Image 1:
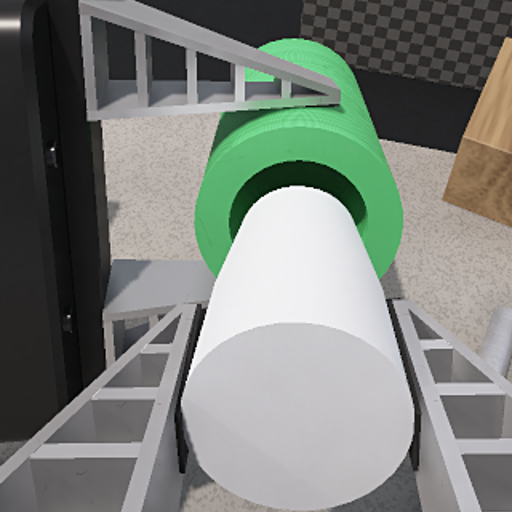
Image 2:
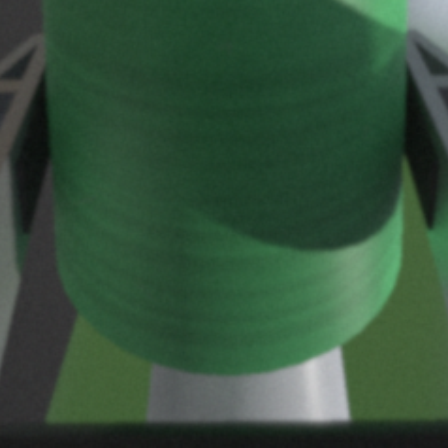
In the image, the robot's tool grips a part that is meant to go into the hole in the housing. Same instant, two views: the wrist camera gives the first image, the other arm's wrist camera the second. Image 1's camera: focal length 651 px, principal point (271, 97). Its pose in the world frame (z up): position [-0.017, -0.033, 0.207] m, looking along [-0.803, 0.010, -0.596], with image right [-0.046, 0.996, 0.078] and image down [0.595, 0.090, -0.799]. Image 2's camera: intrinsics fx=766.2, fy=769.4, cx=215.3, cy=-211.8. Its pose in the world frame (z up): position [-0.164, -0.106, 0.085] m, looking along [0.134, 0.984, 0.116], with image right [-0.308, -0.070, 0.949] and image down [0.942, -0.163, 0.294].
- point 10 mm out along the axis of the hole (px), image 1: (299, 252)
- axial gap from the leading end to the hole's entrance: 9 mm
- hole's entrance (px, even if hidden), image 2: (227, 221)

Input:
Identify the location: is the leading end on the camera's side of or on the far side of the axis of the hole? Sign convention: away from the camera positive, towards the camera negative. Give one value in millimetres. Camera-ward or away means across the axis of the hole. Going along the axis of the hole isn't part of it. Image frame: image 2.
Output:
0
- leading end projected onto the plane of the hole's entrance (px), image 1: (297, 214)

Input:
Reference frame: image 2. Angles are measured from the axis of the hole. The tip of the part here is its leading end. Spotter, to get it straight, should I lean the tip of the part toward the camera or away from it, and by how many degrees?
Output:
Toward the camera, 1.5°
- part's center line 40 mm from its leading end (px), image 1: (296, 409)
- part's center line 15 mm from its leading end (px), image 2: (247, 400)
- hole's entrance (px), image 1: (298, 224)
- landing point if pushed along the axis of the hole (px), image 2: (245, 222)
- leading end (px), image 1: (298, 239)
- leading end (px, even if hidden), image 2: (246, 291)
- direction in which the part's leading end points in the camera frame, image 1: [0.05, -0.30, 0.95]
